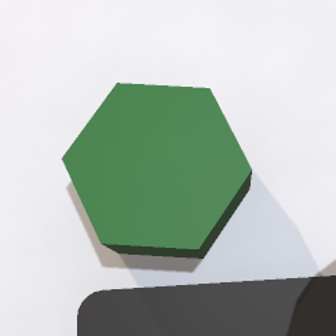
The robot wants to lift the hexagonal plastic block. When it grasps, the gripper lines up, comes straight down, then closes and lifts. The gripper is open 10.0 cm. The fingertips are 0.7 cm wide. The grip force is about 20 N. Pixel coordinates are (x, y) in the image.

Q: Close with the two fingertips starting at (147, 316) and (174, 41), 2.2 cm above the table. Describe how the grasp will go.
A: It's held firmly, and lifts cleanly.
